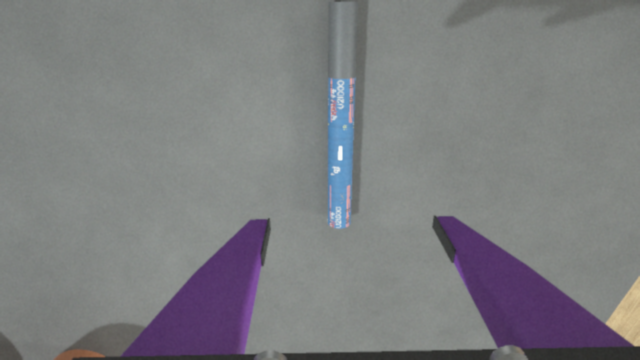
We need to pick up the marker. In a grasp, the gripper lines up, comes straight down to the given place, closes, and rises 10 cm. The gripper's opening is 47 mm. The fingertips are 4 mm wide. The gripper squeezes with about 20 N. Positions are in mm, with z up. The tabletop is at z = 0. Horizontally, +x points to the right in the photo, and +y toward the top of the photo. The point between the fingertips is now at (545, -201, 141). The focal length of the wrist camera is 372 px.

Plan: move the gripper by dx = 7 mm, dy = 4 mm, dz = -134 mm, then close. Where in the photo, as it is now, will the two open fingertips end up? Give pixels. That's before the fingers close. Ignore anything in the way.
(304, 103) and (381, 102)

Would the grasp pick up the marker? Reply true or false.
true

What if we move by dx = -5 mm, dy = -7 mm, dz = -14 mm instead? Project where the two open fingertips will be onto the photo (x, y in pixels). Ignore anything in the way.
(260, 220) and (401, 217)

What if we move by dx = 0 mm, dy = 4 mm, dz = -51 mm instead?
(283, 149) and (397, 148)

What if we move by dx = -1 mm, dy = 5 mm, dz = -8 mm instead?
(268, 195) and (423, 192)
